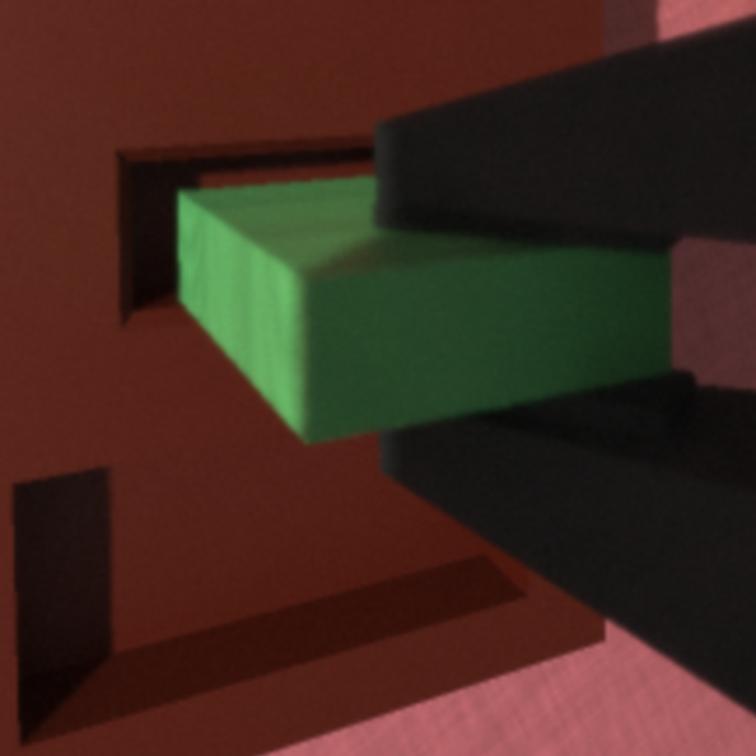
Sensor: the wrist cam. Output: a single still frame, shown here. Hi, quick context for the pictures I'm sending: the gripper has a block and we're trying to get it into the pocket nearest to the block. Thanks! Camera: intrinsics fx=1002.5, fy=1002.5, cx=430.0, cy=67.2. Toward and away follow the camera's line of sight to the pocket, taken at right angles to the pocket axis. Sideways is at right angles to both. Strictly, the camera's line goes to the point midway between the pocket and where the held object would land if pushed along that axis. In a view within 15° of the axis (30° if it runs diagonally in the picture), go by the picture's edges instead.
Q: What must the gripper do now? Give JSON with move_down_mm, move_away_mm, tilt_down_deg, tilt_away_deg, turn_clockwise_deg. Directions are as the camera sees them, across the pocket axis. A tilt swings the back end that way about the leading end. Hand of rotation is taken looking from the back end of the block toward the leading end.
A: {"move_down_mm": 0.6, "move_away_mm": -0.9, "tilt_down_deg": 0, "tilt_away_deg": 0, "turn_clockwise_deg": 0}
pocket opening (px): (296, 224)
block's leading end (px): (320, 231)
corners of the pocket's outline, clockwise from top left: (132, 163), (436, 143), (438, 276), (135, 315)
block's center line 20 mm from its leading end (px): (400, 273)
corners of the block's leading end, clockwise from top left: (177, 191), (445, 170), (446, 265), (179, 299)
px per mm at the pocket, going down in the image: 9.5
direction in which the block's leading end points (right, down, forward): [-0.44, -0.03, 0.90]
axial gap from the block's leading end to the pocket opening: 4.9 mm
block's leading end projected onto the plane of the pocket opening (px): (305, 223)
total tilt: 0°
